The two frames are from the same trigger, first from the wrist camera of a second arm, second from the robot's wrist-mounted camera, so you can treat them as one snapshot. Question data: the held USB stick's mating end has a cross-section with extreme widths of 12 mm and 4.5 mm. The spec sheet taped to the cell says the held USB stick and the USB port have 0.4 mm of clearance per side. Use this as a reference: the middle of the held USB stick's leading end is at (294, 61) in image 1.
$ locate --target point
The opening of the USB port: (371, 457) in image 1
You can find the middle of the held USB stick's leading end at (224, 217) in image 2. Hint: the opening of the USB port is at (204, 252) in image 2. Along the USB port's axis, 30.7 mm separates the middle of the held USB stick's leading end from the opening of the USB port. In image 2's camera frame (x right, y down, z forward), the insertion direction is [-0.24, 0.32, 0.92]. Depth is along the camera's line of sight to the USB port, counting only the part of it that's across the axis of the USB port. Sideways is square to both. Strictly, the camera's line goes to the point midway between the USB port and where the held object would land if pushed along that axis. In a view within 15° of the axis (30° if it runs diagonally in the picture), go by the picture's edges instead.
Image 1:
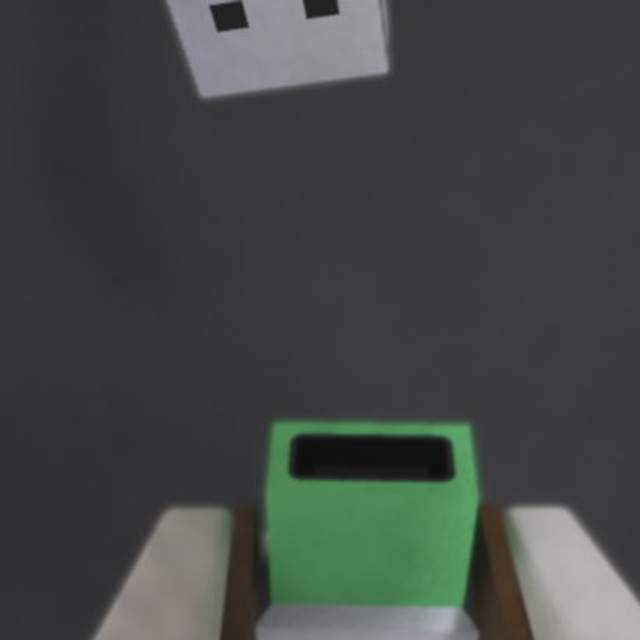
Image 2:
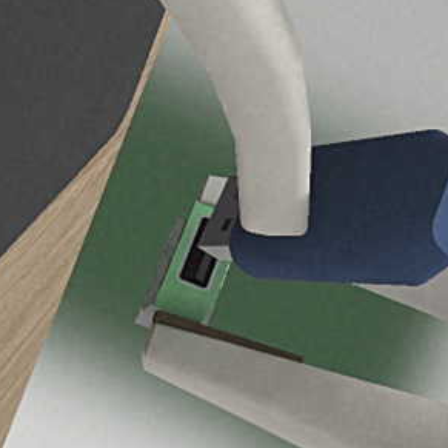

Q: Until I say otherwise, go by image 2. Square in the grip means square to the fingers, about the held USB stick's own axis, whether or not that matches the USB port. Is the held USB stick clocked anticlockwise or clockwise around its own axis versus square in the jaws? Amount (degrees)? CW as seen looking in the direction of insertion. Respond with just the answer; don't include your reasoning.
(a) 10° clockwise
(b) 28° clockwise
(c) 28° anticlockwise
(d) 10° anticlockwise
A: b
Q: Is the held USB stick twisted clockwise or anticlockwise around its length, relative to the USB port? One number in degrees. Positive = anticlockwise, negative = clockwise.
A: -1
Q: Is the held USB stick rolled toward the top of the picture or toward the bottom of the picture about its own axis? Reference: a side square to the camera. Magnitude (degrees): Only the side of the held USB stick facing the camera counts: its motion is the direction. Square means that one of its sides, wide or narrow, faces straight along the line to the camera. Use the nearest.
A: 31° up
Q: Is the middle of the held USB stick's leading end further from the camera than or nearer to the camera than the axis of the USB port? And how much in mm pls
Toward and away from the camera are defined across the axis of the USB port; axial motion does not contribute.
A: 6.0 mm nearer
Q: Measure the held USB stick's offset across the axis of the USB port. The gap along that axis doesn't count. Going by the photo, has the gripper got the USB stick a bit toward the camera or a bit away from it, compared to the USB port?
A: A bit toward the camera, 6.0 mm.
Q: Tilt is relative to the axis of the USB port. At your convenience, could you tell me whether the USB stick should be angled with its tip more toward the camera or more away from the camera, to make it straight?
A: Toward
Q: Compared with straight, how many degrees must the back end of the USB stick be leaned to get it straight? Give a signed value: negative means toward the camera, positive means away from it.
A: +6°
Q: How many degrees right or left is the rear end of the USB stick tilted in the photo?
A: 26° right.
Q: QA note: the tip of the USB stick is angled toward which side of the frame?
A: Left
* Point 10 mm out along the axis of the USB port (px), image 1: (375, 354)
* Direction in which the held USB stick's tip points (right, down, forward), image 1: [0.17, 0.35, 0.92]
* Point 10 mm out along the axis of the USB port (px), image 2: (215, 233)
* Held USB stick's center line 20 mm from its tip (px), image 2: (304, 213)
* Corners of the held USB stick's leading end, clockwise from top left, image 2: (228, 174), (251, 189), (219, 260), (196, 246)
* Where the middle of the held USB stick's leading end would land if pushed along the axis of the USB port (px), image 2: (187, 279)
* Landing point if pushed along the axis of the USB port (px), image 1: (301, 449)
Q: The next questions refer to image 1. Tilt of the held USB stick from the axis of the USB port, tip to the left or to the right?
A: Right
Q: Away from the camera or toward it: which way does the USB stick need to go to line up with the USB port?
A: toward
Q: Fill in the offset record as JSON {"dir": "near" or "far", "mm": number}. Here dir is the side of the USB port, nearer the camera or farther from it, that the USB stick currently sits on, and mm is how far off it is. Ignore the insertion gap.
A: {"dir": "far", "mm": 1.0}
